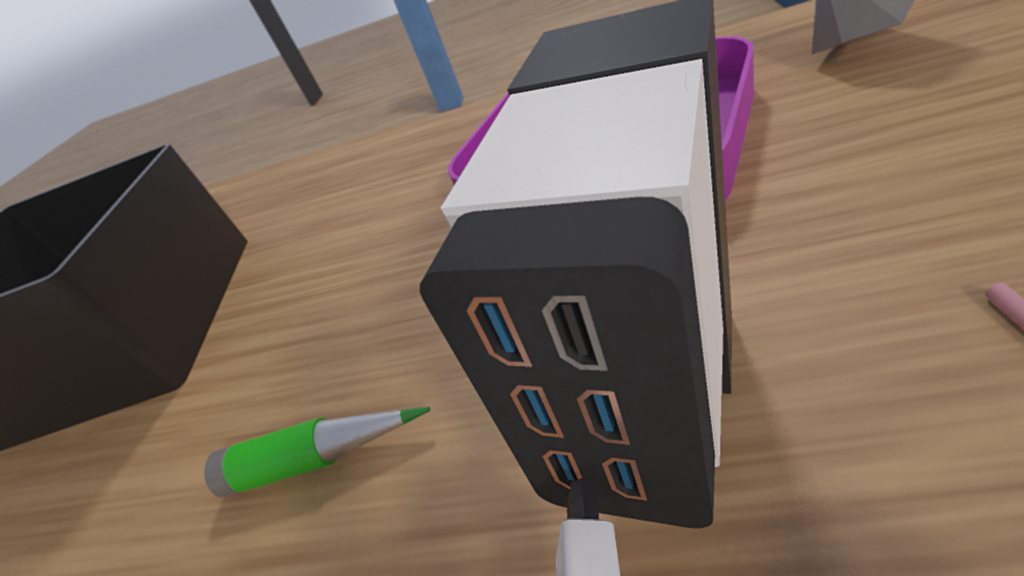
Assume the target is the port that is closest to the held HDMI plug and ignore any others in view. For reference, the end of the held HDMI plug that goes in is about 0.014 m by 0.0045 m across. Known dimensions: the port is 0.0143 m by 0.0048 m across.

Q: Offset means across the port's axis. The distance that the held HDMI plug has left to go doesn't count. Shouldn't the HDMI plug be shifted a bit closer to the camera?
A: Yes
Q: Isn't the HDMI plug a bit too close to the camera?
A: No
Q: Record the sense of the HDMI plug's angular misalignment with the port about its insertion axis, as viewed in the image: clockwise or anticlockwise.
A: clockwise
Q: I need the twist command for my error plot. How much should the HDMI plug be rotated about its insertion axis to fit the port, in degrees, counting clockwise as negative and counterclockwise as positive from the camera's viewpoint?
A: 18°
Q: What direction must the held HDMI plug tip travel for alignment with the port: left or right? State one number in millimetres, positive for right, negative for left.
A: -4
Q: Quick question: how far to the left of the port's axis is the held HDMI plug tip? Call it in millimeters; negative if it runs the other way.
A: -4
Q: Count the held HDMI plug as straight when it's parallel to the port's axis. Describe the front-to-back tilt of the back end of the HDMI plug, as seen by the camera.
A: Leaning toward the camera
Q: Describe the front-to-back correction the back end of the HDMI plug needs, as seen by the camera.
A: Leaning away from the camera
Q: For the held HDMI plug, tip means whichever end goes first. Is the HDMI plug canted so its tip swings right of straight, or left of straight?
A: Left
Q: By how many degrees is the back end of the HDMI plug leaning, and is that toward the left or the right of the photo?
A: 15°, toward the right.
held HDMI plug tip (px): (579, 496)
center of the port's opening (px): (564, 470)
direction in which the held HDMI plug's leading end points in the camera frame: [0.03, -0.59, 0.80]
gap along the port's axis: 4 mm
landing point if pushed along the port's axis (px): (583, 478)
